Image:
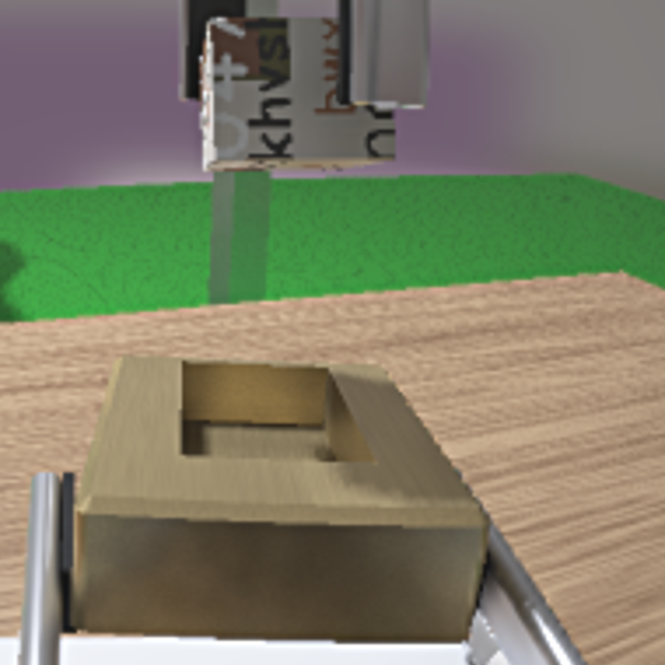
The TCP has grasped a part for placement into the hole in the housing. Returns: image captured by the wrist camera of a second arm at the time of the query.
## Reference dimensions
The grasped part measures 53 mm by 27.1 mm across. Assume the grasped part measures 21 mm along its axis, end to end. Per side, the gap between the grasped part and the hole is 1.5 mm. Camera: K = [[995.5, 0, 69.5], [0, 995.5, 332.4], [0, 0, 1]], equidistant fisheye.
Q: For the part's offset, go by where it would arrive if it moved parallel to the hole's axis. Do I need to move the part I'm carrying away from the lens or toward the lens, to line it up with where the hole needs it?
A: I need to move it toward the lens.
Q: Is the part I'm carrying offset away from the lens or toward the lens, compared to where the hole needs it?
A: It's offset away from the lens.
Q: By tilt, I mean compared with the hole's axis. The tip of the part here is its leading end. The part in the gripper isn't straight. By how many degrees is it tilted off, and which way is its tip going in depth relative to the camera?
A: 5°, tip toward the camera
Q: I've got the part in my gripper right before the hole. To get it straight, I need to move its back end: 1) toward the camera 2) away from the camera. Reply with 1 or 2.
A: 1
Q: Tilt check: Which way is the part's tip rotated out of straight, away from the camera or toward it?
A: The tip is rotated 5° toward the camera.
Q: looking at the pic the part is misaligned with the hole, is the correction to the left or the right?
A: to the left
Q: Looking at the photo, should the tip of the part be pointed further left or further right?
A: It should be pointed further left.
